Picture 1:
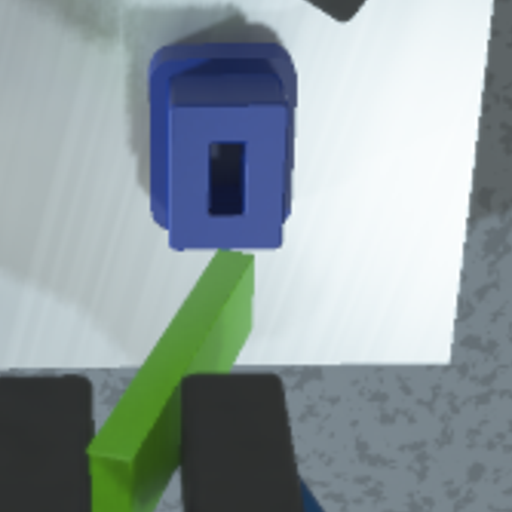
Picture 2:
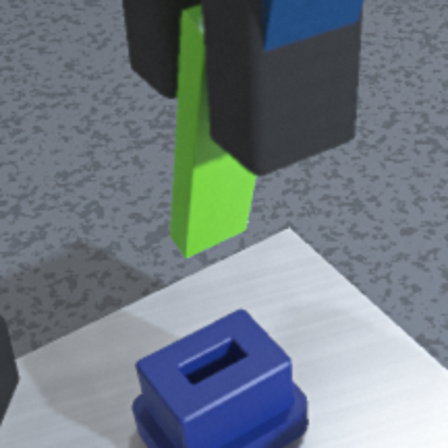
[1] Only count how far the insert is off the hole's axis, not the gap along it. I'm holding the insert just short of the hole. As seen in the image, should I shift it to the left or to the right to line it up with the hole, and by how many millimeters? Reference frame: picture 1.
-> To the right, 1.0 mm
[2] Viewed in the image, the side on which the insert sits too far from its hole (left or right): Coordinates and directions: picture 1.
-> Left
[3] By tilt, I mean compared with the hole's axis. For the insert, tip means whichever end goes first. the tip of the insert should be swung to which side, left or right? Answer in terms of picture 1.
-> left
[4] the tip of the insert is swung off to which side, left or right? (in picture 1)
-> right
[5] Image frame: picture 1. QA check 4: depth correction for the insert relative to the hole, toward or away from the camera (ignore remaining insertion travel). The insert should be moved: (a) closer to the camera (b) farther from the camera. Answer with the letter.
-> a
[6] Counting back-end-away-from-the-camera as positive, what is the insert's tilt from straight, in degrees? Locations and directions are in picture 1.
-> -4 degrees
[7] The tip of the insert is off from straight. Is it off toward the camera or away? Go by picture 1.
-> away
